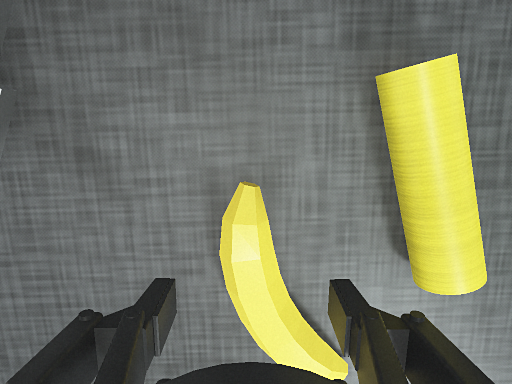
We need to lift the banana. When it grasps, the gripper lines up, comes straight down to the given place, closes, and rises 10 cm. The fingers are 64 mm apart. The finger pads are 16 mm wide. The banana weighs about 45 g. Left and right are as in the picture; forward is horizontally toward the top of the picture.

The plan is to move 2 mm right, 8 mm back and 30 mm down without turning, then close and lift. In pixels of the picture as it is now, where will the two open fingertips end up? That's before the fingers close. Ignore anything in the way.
(193, 278) and (318, 279)

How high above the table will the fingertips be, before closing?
9 mm

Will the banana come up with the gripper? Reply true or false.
true

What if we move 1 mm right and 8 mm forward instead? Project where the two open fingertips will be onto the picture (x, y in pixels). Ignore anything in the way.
(178, 278) and (332, 279)
